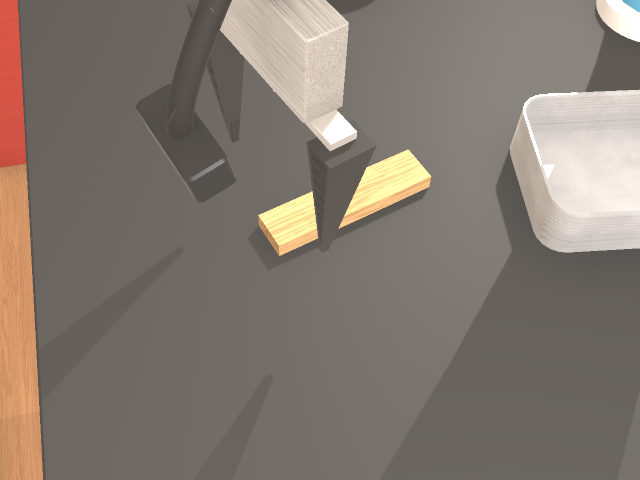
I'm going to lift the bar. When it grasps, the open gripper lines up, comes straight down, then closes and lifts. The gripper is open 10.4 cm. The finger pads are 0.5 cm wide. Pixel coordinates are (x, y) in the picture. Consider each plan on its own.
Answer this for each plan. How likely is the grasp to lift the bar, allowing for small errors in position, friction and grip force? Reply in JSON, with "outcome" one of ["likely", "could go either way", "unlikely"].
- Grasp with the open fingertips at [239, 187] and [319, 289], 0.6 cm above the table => {"outcome": "likely"}
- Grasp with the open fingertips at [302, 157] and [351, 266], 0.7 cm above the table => {"outcome": "likely"}
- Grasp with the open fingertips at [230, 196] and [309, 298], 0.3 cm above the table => {"outcome": "could go either way"}
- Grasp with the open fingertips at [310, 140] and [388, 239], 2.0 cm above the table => {"outcome": "unlikely"}
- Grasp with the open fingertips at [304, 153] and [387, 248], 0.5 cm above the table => {"outcome": "likely"}
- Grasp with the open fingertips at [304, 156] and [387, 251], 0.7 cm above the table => {"outcome": "likely"}
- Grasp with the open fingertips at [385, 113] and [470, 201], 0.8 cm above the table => {"outcome": "unlikely"}
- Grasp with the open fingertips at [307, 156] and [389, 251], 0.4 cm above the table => {"outcome": "likely"}
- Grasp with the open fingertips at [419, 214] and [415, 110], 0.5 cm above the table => {"outcome": "unlikely"}
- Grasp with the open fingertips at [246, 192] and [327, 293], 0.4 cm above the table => {"outcome": "likely"}
